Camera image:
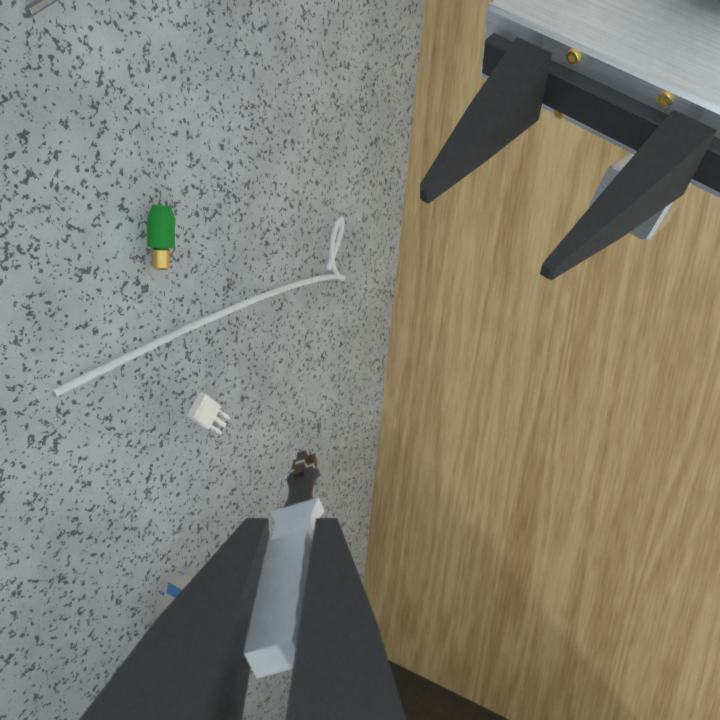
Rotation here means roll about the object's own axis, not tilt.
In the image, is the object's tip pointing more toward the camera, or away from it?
away
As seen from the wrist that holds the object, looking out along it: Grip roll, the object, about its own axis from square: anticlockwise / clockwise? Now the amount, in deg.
anticlockwise, 19°
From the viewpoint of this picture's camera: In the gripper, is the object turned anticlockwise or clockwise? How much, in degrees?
anticlockwise, 19°
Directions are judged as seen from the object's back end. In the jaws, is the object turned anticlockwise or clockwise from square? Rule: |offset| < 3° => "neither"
anticlockwise
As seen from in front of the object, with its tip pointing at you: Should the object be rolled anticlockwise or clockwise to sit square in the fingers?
anticlockwise
